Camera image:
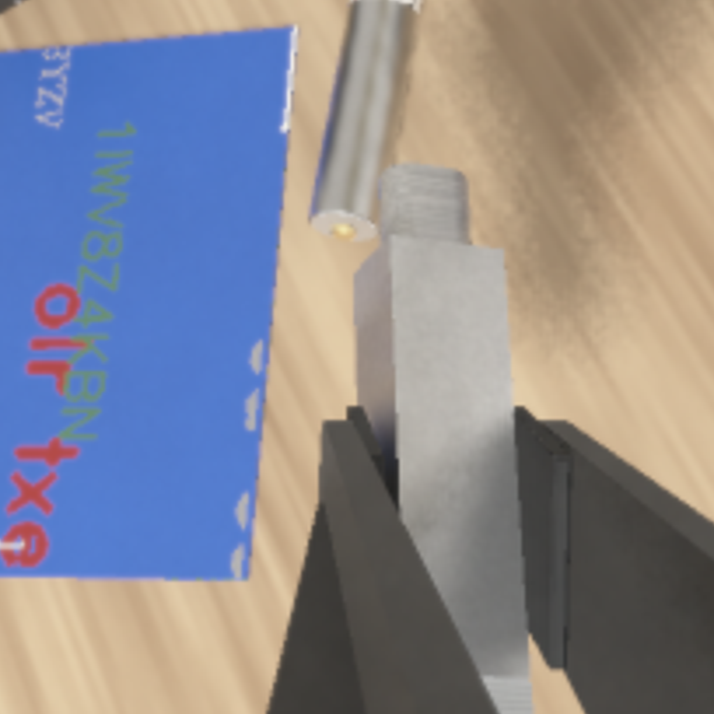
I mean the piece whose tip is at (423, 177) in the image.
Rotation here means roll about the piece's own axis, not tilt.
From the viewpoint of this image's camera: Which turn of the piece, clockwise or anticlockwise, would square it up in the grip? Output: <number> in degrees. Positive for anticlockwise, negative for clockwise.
17.0
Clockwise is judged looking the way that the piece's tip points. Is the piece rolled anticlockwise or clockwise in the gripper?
clockwise
